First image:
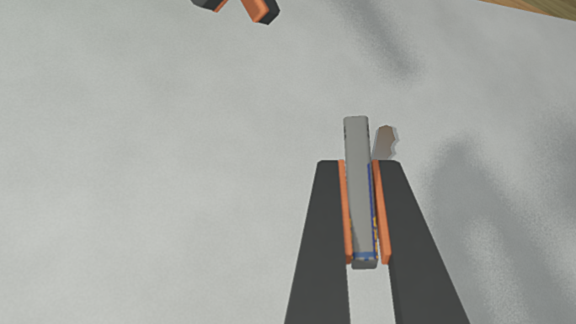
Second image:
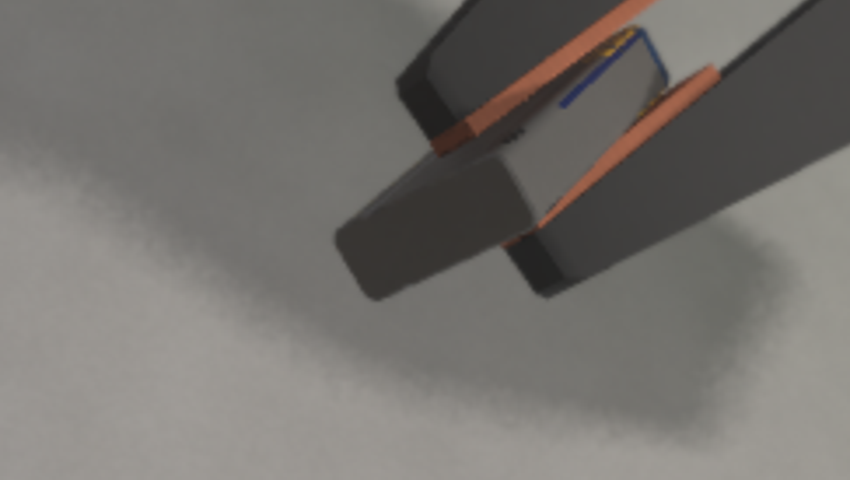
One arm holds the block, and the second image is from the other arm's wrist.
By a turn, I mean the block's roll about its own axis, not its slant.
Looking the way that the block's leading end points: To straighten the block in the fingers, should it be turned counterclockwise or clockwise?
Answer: Clockwise
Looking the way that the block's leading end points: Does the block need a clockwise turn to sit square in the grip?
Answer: Yes
